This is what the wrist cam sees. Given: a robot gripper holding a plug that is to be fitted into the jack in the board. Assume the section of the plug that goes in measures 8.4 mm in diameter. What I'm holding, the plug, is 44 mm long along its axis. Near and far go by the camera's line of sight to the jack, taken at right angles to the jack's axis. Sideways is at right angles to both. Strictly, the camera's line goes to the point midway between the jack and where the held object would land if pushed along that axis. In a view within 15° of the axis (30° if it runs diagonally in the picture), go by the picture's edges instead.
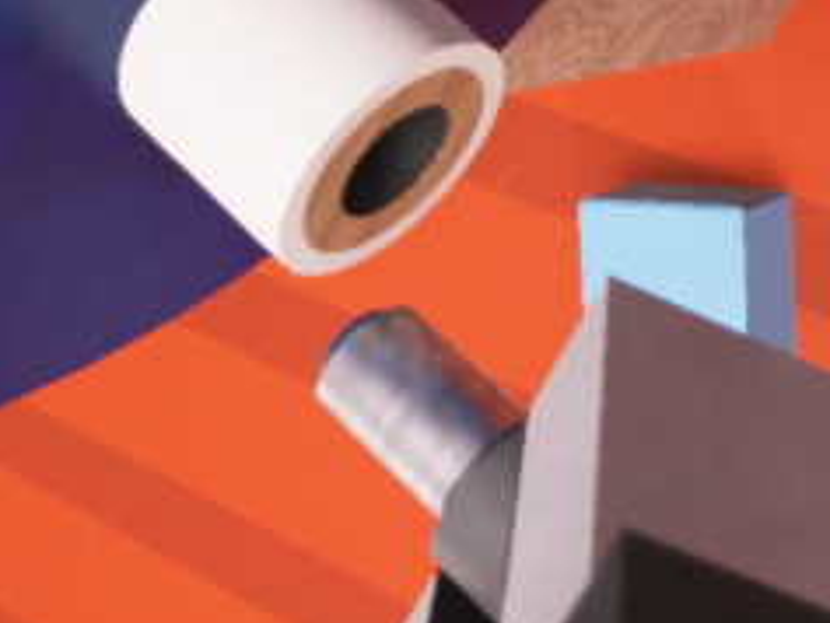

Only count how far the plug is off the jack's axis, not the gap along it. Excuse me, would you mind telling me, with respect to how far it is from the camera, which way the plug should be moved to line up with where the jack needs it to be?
Nearer the camera
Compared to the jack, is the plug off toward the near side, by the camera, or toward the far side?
Toward the far side, 8 mm.
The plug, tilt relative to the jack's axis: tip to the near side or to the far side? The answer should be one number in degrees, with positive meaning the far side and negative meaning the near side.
3
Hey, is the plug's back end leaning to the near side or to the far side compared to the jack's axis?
near side
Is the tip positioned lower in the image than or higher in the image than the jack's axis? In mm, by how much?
10 mm lower
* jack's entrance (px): [396, 161]
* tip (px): [355, 343]
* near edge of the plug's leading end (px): [340, 331]
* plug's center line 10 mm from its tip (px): [460, 443]
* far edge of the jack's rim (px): [415, 183]
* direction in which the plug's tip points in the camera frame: [-0.73, -0.58, 0.35]
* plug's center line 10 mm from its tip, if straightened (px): [460, 446]
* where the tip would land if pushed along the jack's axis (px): [320, 308]
